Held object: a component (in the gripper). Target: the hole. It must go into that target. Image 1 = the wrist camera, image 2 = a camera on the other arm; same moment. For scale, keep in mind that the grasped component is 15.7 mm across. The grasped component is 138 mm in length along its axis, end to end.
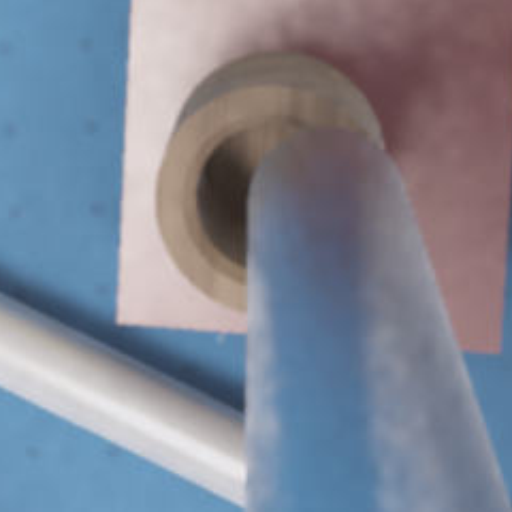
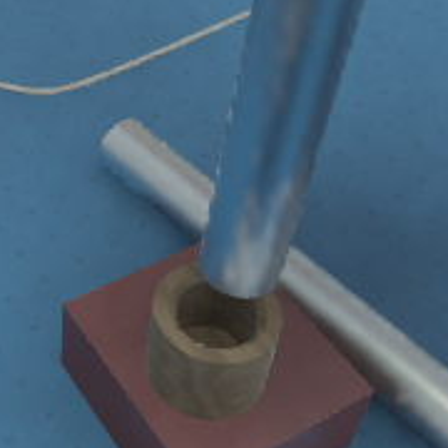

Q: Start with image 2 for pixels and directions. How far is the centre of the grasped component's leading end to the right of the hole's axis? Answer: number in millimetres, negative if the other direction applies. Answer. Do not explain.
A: 2.2
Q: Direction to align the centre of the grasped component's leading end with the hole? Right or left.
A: left
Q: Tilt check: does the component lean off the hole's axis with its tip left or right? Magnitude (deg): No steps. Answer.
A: left, 1°
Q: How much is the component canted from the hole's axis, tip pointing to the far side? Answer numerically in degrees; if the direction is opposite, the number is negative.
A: -2
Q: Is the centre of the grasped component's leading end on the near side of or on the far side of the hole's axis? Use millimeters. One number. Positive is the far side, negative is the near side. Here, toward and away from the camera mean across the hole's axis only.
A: 5.7
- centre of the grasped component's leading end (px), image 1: (327, 204)
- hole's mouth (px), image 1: (271, 202)
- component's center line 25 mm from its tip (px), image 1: (339, 282)
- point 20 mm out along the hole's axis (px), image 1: (266, 261)
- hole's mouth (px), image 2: (217, 309)
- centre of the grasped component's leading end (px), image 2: (239, 265)
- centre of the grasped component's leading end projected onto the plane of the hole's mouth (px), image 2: (233, 290)
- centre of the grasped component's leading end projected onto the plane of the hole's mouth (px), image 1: (327, 184)
